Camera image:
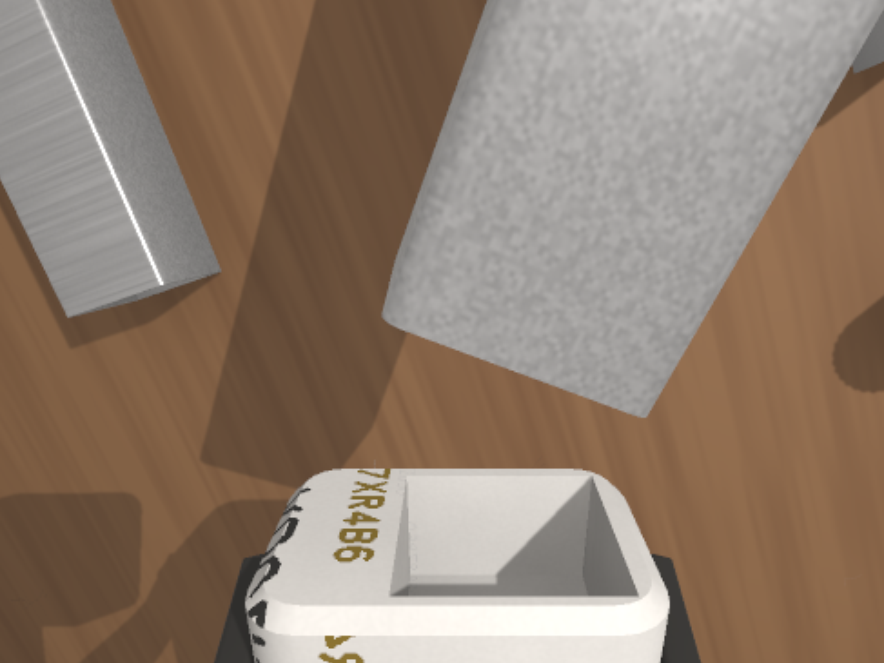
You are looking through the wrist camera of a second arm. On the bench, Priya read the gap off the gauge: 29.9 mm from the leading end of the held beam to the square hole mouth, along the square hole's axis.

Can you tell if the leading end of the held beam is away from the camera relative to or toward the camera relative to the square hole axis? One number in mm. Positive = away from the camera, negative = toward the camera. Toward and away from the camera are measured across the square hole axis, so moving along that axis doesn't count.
-2
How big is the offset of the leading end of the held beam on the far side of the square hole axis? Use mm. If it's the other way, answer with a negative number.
-2
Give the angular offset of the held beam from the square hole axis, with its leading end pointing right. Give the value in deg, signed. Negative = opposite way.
-22
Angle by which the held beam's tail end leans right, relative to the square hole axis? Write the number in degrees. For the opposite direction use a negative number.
+22
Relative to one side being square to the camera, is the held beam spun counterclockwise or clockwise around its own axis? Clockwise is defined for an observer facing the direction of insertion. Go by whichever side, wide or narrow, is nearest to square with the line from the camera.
counterclockwise
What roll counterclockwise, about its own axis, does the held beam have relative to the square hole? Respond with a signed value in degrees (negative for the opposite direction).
+2
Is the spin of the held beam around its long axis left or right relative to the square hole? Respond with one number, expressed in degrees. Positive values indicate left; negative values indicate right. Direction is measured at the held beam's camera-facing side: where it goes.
-2
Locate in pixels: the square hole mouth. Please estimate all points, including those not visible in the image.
(505, 526)
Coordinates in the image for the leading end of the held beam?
(507, 327)
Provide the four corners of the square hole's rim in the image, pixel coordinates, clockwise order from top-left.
(406, 475), (591, 475), (639, 596), (388, 596)
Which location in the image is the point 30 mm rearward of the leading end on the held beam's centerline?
(625, 64)
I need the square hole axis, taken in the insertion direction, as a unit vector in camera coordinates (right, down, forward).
[0.00, 0.91, 0.41]
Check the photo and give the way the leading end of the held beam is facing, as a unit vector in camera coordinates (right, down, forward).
[-0.37, 0.84, 0.40]
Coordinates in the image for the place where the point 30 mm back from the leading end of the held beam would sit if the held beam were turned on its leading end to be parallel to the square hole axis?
(516, 40)
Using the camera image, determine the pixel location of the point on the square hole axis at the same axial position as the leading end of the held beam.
(513, 322)
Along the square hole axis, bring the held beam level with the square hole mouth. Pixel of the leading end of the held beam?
(500, 535)
